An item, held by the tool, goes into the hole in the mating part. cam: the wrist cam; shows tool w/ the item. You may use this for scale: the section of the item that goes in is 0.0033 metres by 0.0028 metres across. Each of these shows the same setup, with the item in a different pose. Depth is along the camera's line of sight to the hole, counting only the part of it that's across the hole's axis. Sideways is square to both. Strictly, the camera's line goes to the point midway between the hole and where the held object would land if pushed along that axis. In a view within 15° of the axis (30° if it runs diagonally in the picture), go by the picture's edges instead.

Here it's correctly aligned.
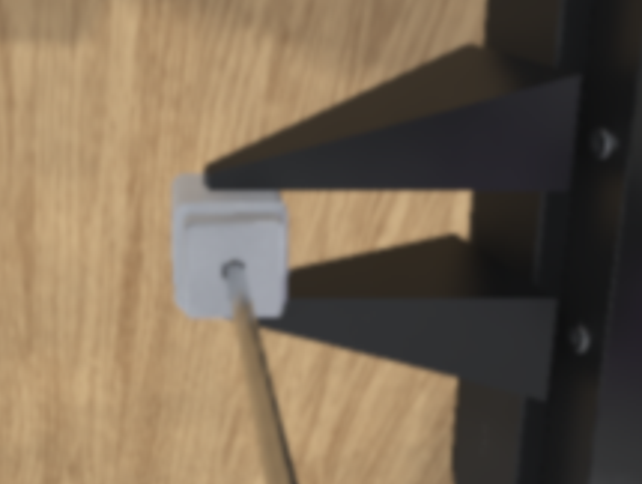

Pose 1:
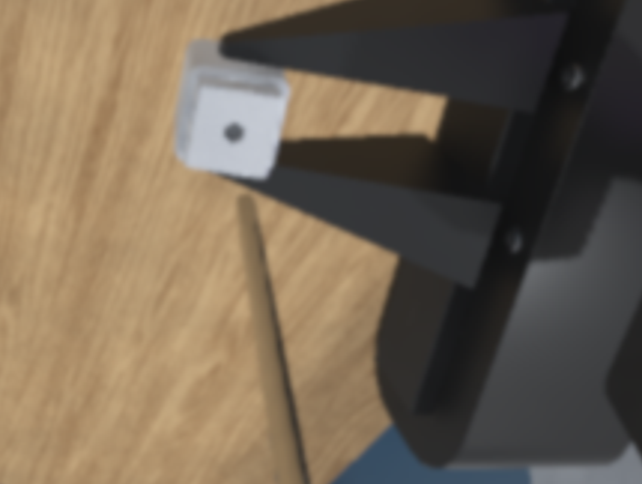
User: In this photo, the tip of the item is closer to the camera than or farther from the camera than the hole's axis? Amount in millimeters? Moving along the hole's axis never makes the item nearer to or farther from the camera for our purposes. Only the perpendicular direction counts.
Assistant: 0.1 mm farther
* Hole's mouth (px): [233, 133]
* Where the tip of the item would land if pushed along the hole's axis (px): [233, 133]

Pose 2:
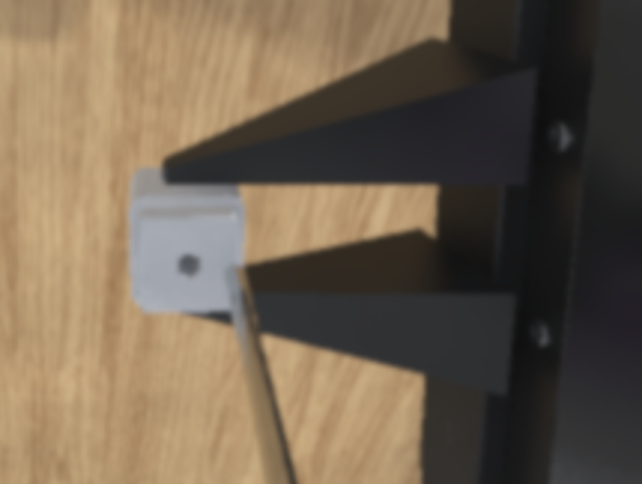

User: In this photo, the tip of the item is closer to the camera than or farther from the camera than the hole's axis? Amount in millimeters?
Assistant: 2.4 mm farther
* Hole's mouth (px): [188, 265]
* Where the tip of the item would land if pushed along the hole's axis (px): [234, 272]

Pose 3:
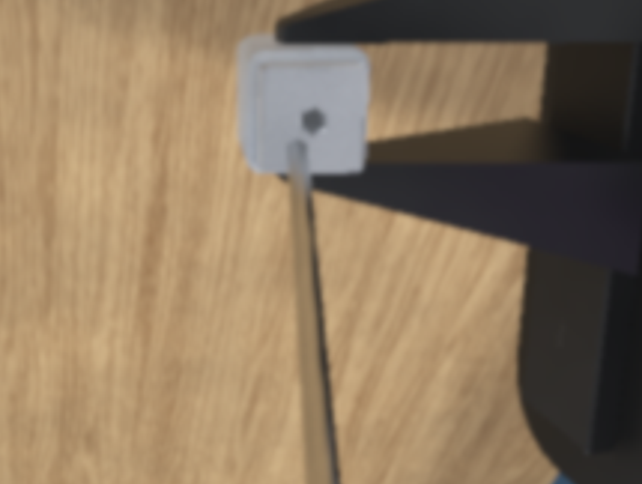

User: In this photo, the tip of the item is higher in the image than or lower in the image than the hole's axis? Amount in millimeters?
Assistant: 3.9 mm lower
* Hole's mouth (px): [313, 121]
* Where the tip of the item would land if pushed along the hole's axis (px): [296, 147]

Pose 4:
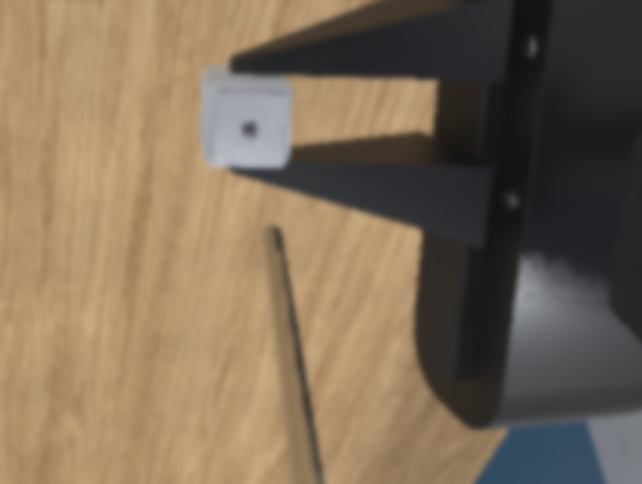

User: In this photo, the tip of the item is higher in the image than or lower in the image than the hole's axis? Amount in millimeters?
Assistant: 2.2 mm lower
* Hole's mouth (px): [250, 130]
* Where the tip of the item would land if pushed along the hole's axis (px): [238, 140]

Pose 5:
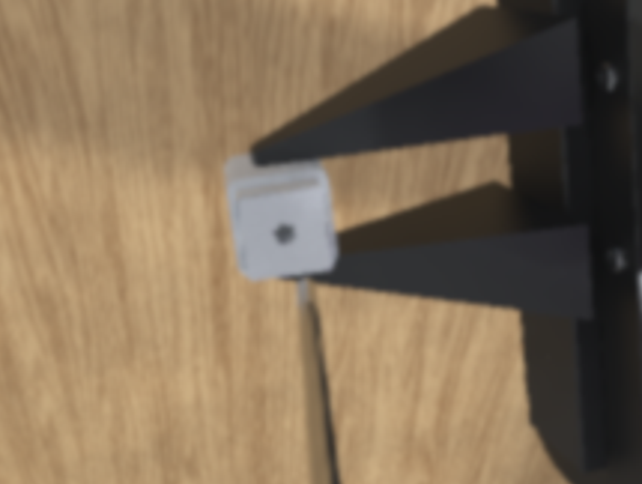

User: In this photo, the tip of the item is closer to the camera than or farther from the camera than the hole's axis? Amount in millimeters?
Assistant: 1.6 mm farther
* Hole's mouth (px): [285, 234]
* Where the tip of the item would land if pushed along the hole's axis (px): [293, 241]

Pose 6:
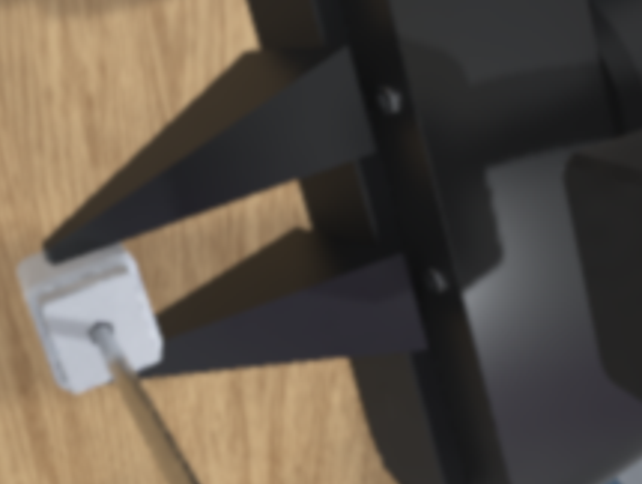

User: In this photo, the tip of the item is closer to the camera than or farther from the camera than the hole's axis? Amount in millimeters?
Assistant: 0.1 mm closer
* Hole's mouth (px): [101, 333]
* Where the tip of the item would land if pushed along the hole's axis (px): [100, 333]

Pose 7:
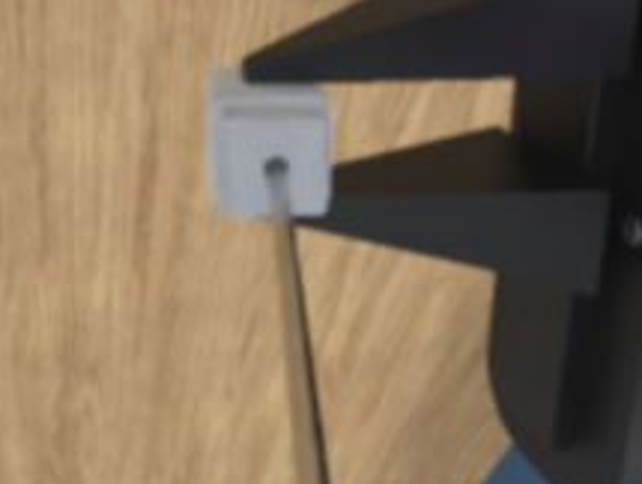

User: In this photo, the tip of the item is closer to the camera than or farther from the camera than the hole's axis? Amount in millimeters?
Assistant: 1.3 mm farther
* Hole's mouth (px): [276, 168]
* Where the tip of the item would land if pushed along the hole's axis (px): [276, 177]
